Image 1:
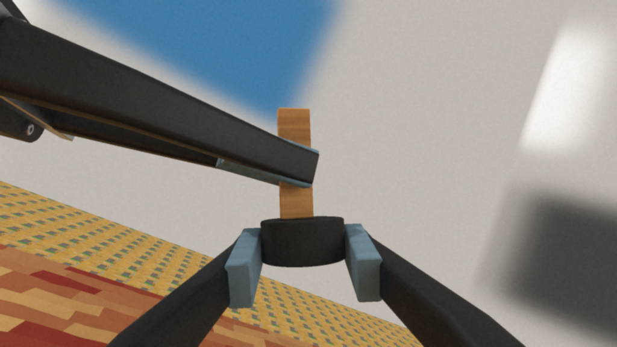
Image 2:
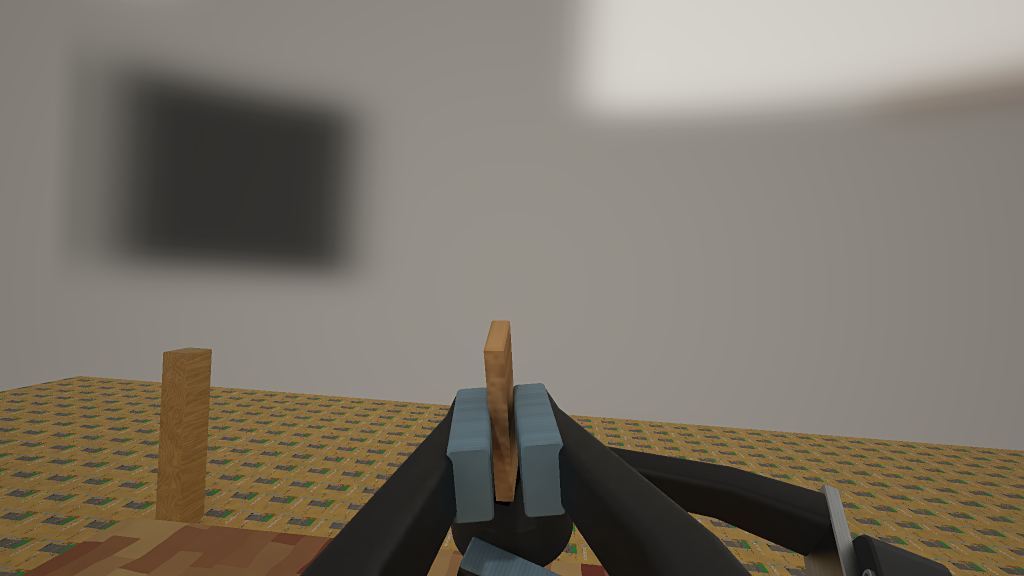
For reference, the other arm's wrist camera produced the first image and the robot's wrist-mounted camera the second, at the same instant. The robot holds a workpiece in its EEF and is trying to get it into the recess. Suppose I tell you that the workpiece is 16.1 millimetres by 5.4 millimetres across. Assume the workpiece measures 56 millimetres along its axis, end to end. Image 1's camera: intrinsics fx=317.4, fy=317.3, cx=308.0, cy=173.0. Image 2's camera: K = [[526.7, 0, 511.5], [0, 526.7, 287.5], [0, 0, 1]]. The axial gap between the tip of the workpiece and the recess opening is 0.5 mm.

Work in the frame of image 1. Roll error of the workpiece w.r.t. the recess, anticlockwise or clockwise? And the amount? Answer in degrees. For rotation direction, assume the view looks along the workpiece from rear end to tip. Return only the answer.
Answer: anticlockwise, 13°
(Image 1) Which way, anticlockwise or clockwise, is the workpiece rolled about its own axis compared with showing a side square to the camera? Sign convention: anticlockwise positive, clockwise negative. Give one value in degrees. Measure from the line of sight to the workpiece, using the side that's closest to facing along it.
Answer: 12
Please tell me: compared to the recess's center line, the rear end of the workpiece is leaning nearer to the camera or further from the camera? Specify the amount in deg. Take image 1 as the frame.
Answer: 0°
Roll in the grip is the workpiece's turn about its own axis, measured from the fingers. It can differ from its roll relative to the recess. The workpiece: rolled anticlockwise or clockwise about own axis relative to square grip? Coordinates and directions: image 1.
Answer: clockwise
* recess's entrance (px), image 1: (296, 219)
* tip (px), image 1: (296, 218)
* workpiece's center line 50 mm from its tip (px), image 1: (293, 120)
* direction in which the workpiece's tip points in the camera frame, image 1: [0.04, 1.00, -0.07]
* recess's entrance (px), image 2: (508, 484)
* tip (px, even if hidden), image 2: (507, 483)
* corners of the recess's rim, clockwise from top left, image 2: (507, 464), (525, 467), (508, 506), (490, 502)
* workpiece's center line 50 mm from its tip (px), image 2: (498, 351)
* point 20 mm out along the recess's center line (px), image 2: (504, 436)
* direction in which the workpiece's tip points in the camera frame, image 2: [0.05, 0.90, 0.43]
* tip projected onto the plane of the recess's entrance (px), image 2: (507, 484)
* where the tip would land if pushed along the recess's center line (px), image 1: (296, 219)
